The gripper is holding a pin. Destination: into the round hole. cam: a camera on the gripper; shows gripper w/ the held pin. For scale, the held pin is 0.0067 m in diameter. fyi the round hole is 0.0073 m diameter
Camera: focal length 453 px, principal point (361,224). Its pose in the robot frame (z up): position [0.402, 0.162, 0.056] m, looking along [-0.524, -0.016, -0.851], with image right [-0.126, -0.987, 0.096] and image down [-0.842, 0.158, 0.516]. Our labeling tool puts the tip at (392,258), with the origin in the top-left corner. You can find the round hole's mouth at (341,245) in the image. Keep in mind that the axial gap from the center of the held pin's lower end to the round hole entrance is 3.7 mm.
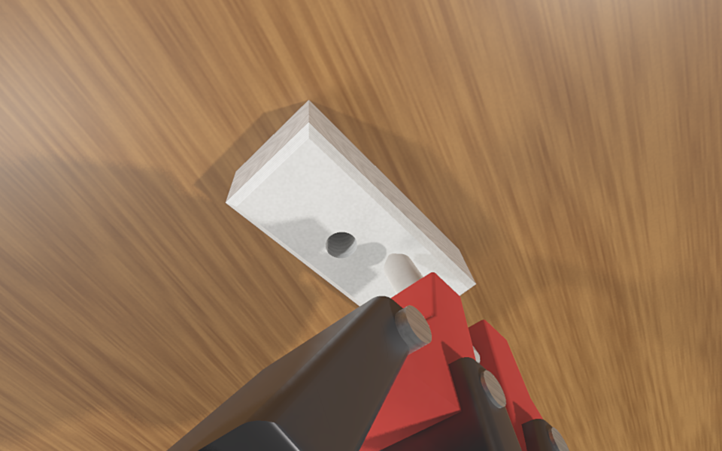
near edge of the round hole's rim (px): (338,232)
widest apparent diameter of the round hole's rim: 32 px
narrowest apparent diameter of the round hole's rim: 26 px
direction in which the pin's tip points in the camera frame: [-0.25, -0.42, 0.87]
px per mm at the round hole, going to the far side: 3.6
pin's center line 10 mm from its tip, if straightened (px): (399,285)
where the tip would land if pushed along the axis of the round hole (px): (389,249)
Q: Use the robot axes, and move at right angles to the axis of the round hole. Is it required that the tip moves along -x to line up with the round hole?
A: no
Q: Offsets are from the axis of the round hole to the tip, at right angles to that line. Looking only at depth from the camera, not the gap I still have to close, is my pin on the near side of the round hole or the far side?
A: It's on the far side.
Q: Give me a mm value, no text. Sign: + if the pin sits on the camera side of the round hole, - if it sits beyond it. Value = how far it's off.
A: -3.6
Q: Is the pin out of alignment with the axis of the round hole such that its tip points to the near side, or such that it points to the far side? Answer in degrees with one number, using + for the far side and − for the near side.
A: 4
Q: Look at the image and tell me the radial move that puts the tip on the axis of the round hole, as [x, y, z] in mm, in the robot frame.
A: [3.2, 11.0, 0.0]
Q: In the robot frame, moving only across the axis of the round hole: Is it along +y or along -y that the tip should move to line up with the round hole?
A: +y
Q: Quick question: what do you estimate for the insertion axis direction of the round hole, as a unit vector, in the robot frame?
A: [0.00, 0.00, -1.00]
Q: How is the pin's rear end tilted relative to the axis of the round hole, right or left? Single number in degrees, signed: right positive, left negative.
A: 10
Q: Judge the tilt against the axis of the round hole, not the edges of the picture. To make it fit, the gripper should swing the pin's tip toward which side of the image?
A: Right
